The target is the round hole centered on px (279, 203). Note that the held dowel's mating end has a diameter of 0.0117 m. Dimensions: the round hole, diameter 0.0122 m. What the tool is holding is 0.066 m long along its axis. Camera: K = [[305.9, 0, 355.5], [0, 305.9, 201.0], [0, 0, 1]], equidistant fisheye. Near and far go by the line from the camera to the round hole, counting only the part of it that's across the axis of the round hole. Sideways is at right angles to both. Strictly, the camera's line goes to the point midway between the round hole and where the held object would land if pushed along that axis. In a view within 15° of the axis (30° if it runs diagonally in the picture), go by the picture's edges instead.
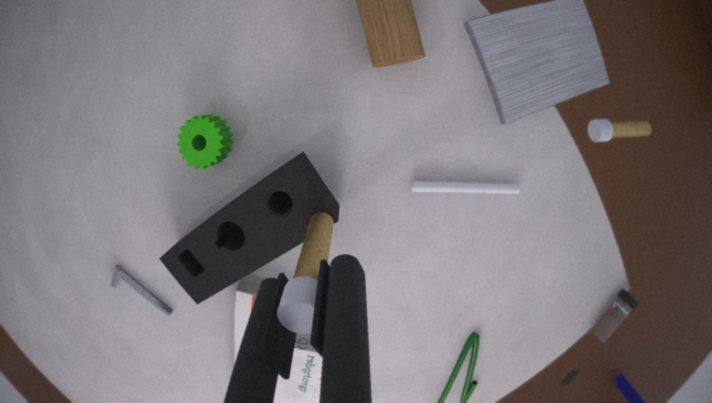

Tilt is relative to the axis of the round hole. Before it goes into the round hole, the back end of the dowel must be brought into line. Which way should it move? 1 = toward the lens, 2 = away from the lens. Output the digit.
1
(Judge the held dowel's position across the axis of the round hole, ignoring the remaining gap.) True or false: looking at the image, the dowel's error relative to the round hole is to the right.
True
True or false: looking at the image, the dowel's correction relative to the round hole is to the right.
False
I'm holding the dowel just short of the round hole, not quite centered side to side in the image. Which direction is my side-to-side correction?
Leftward.
